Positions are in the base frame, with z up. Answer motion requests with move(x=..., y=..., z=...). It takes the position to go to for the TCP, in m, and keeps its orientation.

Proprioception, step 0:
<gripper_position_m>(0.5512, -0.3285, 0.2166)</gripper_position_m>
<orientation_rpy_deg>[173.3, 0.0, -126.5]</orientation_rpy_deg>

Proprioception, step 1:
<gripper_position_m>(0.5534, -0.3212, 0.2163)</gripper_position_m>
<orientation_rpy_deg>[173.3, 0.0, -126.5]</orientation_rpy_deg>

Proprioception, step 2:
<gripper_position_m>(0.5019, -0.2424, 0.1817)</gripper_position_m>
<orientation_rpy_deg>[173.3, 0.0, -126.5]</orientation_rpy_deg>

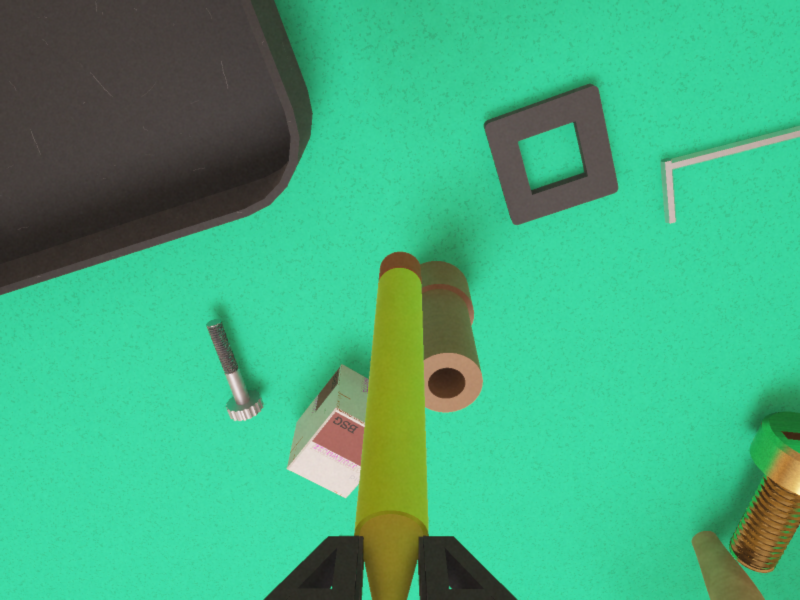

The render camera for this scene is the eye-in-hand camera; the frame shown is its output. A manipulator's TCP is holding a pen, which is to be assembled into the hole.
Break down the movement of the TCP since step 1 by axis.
(-0.0515, 0.0788, -0.0346)
